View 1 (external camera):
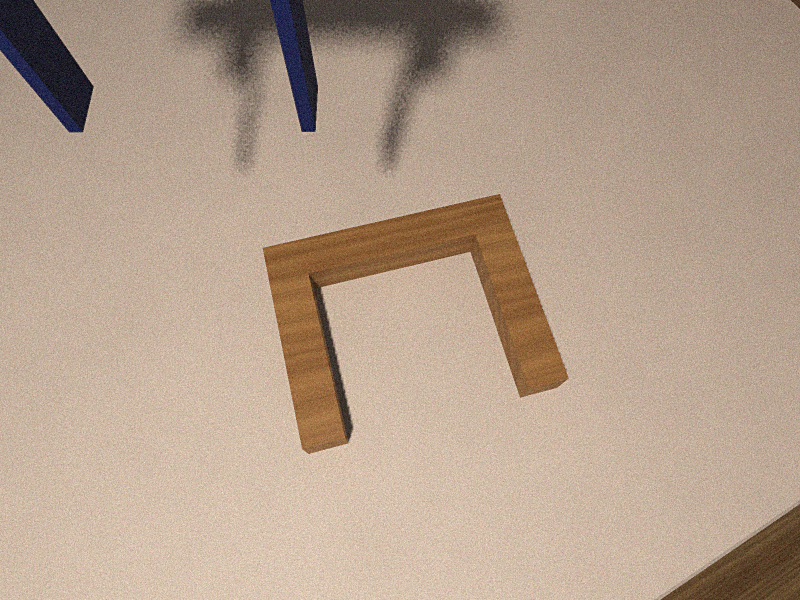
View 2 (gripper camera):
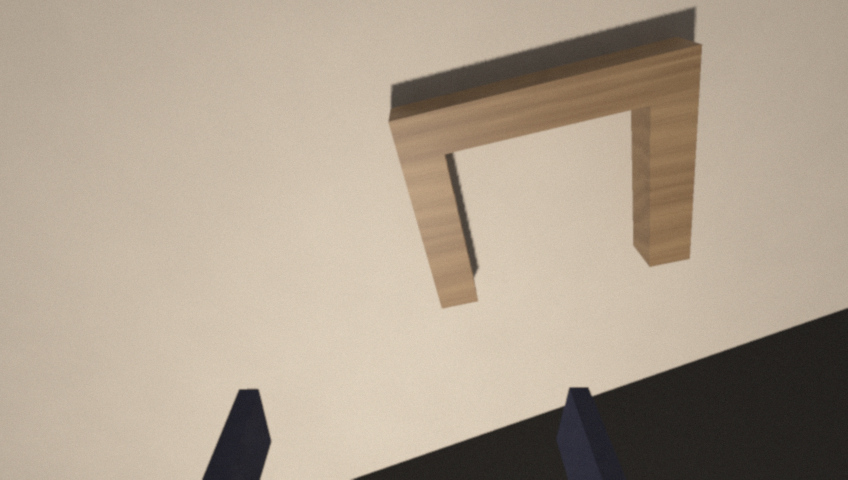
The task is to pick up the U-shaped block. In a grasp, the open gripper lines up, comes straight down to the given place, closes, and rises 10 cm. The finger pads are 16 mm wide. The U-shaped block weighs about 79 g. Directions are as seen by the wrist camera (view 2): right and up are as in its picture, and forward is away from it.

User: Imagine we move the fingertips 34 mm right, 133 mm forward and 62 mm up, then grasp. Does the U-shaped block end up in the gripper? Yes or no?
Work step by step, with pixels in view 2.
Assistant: Open fingertips: [426, 188] and [552, 188]
Their height above the table: 10 mm
Way in: a finger hits the U-shaped block at [420, 183].
Answer: No
